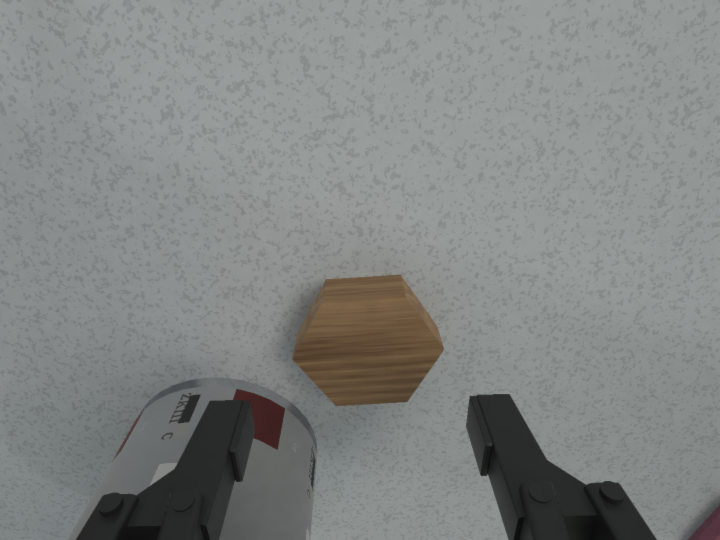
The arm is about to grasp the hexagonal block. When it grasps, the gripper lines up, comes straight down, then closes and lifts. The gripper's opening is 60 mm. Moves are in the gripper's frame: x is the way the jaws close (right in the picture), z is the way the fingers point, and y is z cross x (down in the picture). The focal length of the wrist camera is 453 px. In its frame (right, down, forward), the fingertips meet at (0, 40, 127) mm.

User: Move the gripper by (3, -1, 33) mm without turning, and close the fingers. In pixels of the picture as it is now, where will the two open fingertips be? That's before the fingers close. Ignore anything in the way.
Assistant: (279, 341) and (454, 337)

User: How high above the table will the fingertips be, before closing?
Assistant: 6 mm

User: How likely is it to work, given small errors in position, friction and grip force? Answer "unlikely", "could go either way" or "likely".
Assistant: likely

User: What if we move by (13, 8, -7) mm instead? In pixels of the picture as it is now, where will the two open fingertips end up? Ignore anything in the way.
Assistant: (298, 453) and (517, 448)

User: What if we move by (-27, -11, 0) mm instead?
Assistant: (147, 385) and (371, 380)

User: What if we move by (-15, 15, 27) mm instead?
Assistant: (229, 390) and (402, 386)

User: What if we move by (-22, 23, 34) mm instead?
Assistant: (219, 395) and (381, 391)

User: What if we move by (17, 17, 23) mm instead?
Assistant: (321, 402) and (496, 398)
